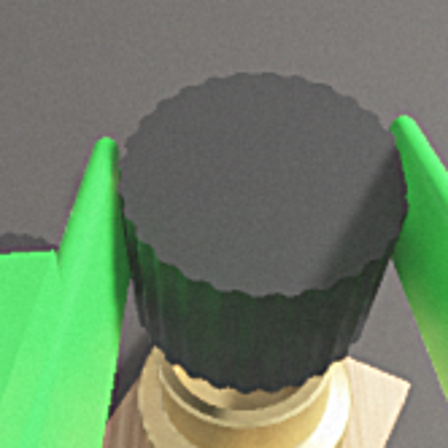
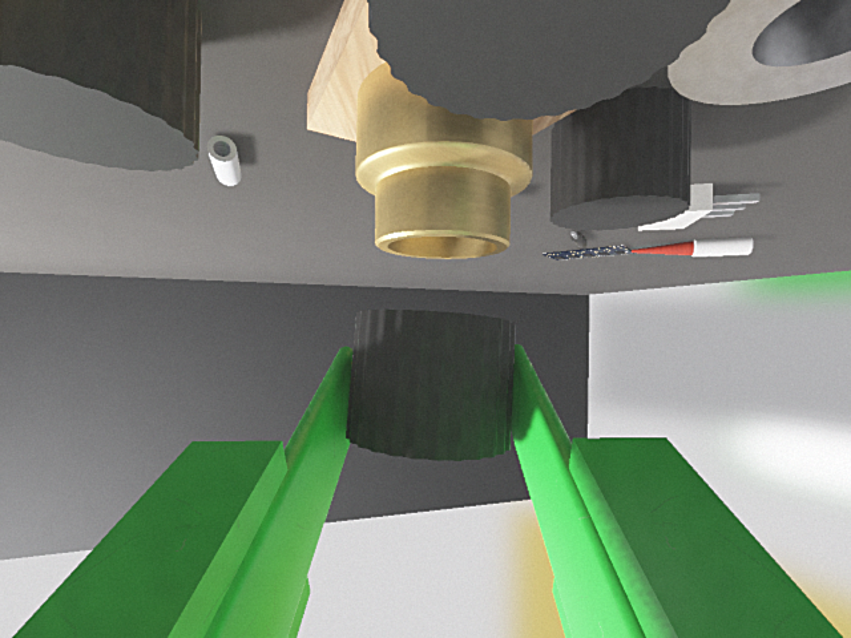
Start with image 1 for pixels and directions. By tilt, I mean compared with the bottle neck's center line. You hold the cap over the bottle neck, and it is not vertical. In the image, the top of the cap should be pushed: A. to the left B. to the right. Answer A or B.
A

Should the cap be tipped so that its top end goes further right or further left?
left

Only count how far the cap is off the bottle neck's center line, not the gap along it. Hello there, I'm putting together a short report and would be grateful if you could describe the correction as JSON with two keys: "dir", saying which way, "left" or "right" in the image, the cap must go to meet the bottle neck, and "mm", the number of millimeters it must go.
{"dir": "left", "mm": 1.4}

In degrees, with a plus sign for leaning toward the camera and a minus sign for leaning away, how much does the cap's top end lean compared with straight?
+5°
